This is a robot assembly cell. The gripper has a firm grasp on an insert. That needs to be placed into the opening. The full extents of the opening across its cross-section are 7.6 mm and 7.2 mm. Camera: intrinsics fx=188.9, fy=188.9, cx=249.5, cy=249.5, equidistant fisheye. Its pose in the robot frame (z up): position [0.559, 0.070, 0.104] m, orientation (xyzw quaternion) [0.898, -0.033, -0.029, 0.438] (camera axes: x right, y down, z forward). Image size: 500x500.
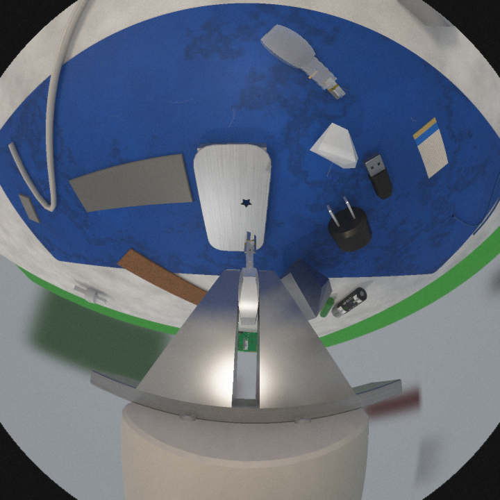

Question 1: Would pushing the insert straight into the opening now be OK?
Not yet. Move the insert 3.3 mm left. Then push it straight in.
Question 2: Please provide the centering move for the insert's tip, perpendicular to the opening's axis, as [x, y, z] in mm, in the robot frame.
[-3.3, 0.2, 0.0]
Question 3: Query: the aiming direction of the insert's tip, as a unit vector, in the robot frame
[0.00, 0.00, -1.00]
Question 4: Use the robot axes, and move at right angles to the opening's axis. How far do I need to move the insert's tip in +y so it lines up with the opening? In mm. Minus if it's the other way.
0.2
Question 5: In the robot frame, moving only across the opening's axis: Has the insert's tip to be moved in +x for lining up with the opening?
no
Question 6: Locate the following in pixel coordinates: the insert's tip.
[250, 234]
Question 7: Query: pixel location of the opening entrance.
[246, 202]
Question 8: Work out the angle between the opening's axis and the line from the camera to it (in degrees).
38
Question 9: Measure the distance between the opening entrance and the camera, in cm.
12.1 cm
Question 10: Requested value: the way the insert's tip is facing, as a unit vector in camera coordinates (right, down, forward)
[0.02, -0.79, 0.61]
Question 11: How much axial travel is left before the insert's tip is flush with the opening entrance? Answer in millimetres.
27.5 mm
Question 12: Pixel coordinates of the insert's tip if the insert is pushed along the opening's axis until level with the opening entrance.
[251, 202]
